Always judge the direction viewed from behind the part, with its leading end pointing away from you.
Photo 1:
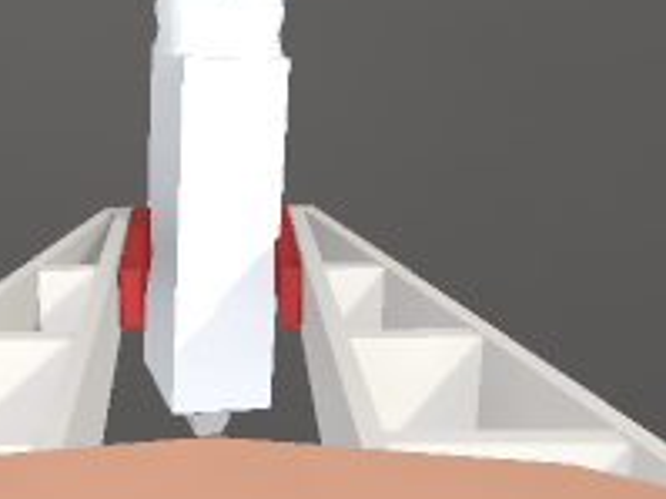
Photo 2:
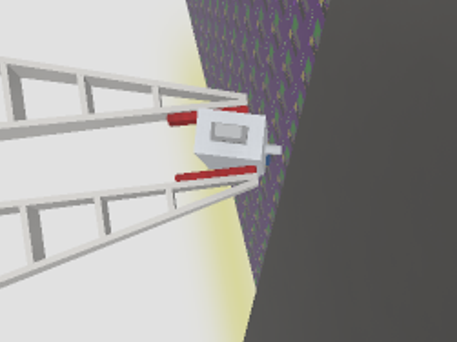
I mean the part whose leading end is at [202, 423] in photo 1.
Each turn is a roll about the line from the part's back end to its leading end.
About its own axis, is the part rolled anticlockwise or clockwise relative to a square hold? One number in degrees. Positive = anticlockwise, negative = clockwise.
14
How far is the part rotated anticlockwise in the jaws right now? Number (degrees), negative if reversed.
14
